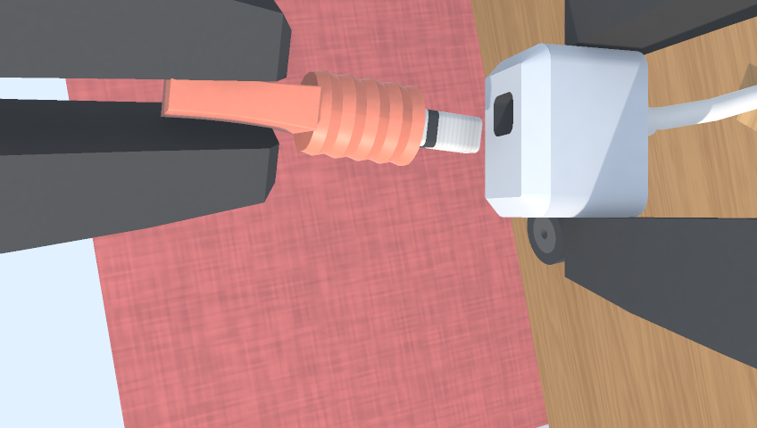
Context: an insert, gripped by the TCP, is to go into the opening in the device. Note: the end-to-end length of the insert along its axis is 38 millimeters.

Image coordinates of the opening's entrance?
(503, 114)
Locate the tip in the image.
(472, 135)
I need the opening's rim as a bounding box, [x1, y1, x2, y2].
[493, 90, 513, 137]
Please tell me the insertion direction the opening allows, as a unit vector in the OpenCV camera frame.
[0.96, 0.00, 0.29]
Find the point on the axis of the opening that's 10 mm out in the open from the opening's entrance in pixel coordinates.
(428, 111)
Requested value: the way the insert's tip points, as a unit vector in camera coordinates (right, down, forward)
[0.92, 0.08, 0.38]
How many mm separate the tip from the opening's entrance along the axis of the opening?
2.5 mm
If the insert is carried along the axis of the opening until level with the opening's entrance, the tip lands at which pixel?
(490, 136)
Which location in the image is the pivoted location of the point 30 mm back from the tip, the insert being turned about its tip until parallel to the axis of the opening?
(237, 127)
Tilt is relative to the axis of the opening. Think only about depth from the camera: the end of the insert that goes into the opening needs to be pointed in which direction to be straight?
Toward the camera
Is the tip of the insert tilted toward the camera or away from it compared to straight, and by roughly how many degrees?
Away from the camera, 5°
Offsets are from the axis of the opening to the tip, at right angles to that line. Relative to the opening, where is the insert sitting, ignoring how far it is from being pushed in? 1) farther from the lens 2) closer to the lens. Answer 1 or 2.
1
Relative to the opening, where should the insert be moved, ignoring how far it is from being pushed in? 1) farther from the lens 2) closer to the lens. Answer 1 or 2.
2
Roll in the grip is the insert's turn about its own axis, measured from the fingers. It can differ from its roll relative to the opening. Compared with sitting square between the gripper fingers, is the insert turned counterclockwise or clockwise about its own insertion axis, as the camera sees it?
Counterclockwise
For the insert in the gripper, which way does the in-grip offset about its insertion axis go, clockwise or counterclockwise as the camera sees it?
counterclockwise
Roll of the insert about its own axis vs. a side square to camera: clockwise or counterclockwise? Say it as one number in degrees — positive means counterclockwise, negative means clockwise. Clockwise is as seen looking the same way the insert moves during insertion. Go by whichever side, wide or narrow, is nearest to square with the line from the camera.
+6
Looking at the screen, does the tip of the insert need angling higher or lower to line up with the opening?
Higher
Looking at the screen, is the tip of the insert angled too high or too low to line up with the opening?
Too low
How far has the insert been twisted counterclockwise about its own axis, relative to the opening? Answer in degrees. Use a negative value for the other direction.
-4
